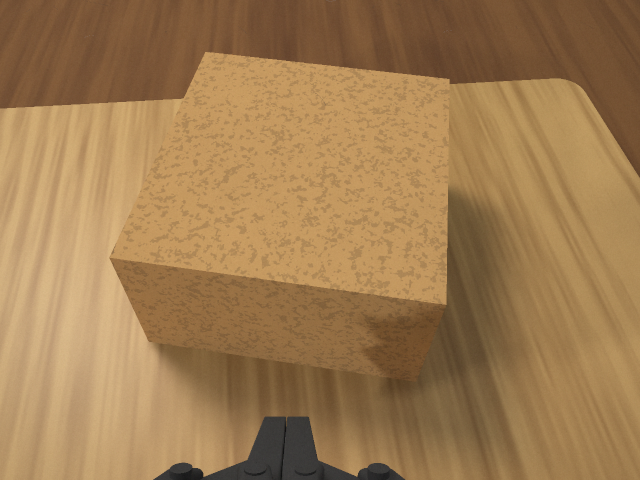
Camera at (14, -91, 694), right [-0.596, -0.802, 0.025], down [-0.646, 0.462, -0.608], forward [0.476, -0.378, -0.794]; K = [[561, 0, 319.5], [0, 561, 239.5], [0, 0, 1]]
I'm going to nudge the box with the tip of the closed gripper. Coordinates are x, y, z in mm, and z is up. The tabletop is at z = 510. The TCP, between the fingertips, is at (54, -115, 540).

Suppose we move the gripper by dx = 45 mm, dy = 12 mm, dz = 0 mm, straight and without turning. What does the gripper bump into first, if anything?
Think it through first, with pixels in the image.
Path of the gripper's tip: (286, 453) to (166, 354)
Height above the table: 30 mm to 30 mm
Nothing is in the way.
Answer: Nothing

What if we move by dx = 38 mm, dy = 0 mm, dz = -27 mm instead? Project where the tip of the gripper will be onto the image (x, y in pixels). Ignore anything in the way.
(224, 385)

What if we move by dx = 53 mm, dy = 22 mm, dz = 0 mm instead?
(126, 350)

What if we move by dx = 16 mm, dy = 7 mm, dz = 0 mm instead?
(234, 422)

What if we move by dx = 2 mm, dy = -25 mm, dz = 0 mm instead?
(353, 396)
